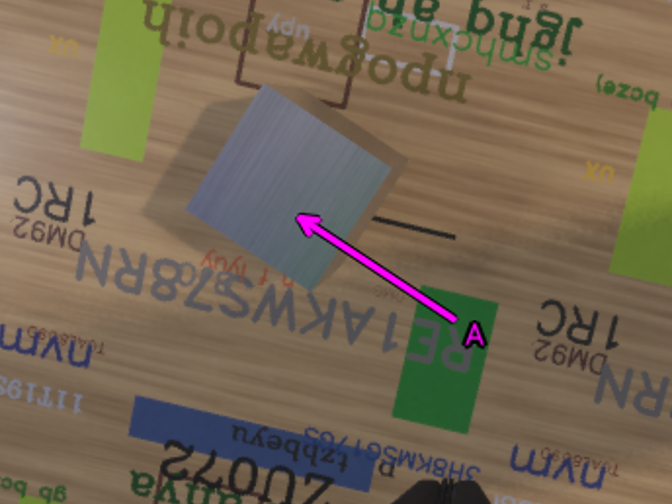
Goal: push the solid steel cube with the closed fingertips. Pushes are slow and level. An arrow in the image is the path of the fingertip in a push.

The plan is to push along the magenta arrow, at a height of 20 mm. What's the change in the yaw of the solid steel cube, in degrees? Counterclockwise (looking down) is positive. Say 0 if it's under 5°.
-31
